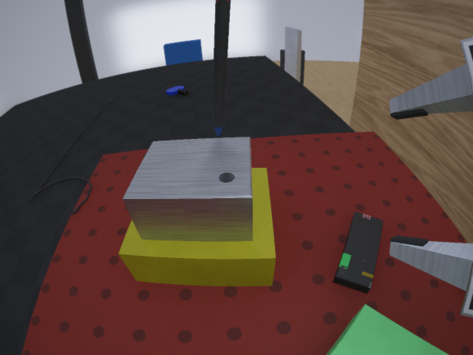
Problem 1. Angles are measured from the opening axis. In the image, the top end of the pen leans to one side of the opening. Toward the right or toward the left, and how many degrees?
Toward the right, 5.7°
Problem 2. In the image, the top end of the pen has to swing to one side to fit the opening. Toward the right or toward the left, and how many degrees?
Toward the left, 5.7°
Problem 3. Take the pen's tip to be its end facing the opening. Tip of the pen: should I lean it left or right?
Right.
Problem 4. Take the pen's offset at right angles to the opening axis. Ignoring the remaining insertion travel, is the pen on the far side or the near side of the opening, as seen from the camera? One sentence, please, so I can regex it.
It is on the far side.
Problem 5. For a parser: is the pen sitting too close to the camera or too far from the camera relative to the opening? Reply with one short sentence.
It is too far from the camera.
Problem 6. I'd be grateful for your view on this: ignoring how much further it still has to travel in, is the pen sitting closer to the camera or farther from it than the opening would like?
farther
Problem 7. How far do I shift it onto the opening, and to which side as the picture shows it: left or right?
2.4 mm to the right
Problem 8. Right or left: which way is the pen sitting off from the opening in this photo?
left
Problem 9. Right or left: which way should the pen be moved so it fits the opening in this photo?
right
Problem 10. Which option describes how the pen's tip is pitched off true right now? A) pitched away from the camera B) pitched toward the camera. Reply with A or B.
A
